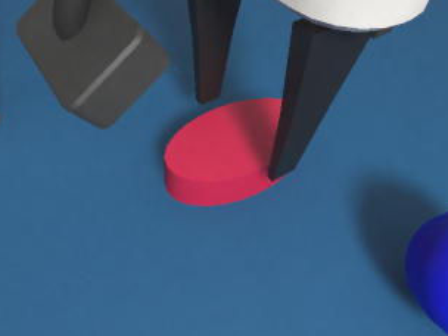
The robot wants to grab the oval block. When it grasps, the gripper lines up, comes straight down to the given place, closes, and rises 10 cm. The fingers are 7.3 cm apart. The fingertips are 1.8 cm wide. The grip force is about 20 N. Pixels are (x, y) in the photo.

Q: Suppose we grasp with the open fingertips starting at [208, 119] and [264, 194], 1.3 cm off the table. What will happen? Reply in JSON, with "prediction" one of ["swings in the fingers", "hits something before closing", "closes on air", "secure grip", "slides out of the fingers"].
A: {"prediction": "secure grip"}
